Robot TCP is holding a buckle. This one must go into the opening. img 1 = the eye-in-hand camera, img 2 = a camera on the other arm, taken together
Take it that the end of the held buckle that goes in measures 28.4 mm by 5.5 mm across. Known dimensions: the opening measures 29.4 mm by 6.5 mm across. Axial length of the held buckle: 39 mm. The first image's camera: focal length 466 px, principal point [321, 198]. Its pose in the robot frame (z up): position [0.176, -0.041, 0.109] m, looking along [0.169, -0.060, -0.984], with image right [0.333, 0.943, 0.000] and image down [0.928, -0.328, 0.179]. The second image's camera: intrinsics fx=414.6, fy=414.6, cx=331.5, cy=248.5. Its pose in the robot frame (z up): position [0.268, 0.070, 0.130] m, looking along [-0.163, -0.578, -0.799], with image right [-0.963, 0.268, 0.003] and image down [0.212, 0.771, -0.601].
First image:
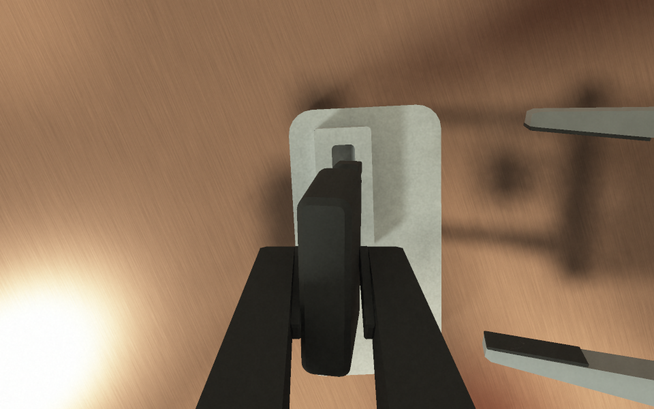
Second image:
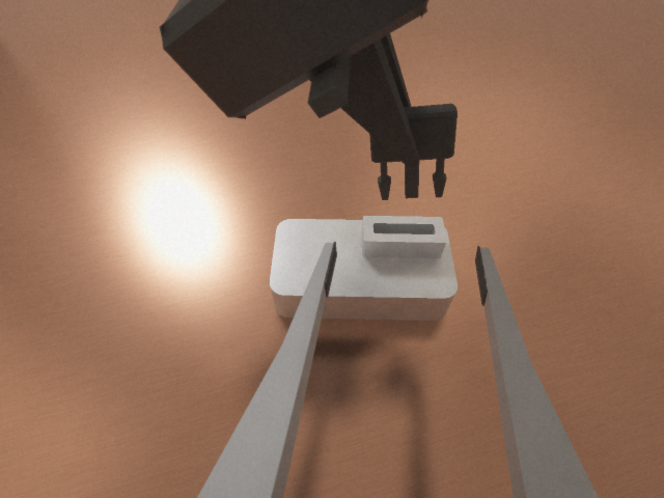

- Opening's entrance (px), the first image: [345, 196]
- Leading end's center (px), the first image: [349, 213]
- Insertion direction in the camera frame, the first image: [0.00, -0.18, 0.98]
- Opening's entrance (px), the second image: [404, 228]
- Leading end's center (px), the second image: [411, 195]
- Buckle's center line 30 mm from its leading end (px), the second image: [411, 131]
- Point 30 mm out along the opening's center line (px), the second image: [414, 183]
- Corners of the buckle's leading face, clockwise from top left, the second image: [381, 192], [440, 189], [442, 197], [381, 200]
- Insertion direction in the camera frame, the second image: [0.00, 0.60, 0.80]
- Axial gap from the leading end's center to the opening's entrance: 22.9 mm
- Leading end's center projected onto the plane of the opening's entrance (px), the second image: [403, 228]
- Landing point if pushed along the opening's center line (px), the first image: [345, 196]

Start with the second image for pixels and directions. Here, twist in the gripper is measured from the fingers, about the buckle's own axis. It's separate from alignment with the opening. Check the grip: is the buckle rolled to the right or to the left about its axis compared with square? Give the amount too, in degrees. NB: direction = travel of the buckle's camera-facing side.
Right, 1°

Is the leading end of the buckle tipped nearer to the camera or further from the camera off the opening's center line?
Nearer

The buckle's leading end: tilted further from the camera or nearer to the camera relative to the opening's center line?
Nearer

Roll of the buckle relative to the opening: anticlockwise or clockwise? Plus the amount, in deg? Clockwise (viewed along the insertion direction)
Clockwise, 3°

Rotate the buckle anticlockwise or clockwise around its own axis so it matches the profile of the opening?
Anticlockwise

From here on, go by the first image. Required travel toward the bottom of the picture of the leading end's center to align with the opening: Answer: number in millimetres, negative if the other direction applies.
0.0
